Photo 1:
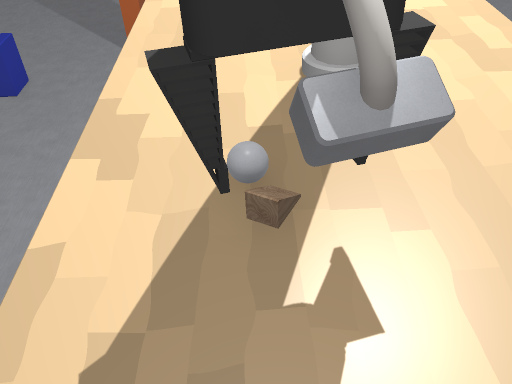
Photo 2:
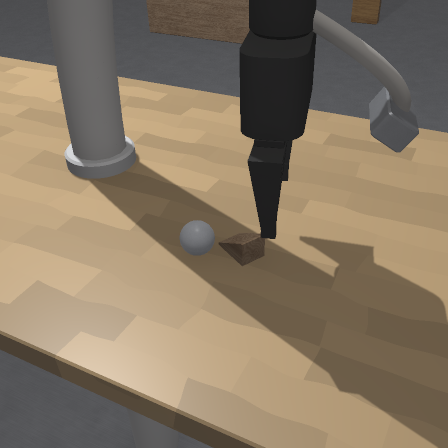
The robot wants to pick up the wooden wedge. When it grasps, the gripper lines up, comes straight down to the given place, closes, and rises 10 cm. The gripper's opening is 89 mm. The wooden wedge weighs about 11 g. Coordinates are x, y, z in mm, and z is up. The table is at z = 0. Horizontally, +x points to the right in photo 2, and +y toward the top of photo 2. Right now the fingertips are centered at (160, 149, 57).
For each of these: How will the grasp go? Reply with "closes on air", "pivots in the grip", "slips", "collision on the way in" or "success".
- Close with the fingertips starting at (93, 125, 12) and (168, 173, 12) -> success
